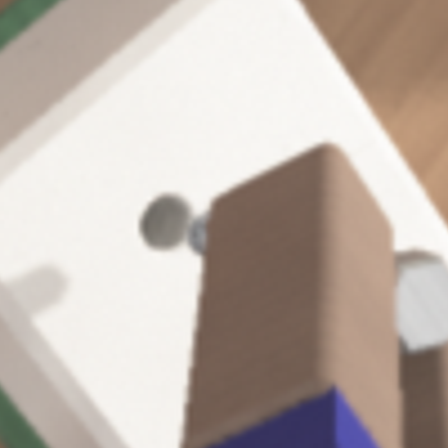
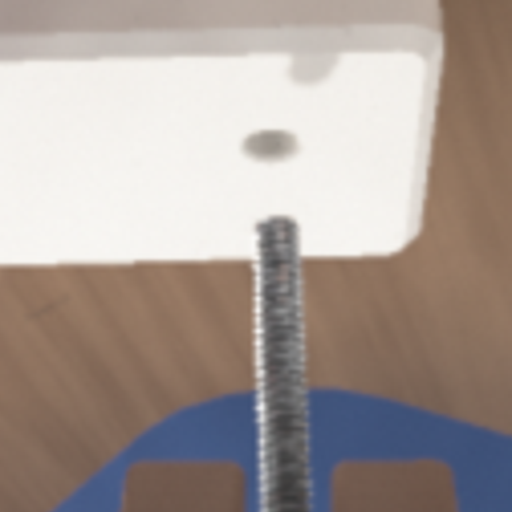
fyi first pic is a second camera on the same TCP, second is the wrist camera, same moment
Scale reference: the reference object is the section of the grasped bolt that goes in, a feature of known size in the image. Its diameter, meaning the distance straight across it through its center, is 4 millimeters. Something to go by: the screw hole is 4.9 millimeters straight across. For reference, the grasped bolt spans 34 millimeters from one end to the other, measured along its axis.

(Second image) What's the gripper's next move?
It's lined up and straight, so slide it straight in.
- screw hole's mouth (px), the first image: (166, 224)
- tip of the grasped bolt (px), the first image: (206, 233)
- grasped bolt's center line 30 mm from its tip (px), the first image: (399, 296)
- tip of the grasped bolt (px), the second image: (276, 224)
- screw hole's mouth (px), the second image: (271, 146)
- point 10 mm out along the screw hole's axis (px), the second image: (274, 248)
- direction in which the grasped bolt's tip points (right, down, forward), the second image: [-0.02, -0.89, 0.46]
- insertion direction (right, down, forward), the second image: [-0.02, -0.89, 0.46]
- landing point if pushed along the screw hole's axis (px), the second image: (274, 147)
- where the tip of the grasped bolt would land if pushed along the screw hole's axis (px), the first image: (166, 221)
